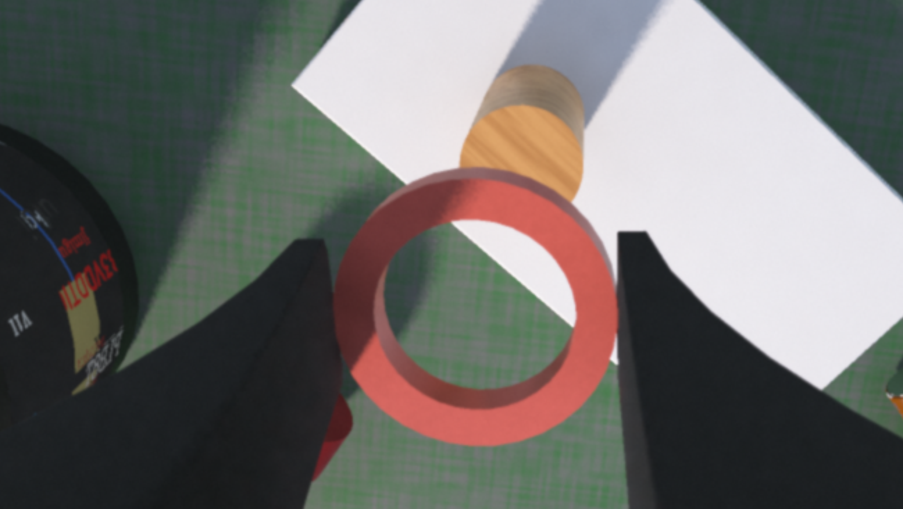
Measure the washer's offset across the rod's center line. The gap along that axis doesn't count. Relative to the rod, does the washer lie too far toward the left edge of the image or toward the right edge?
It lies too far toward the left edge.
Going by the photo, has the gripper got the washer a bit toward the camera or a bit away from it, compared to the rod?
A bit away from the camera, 6.3 mm.
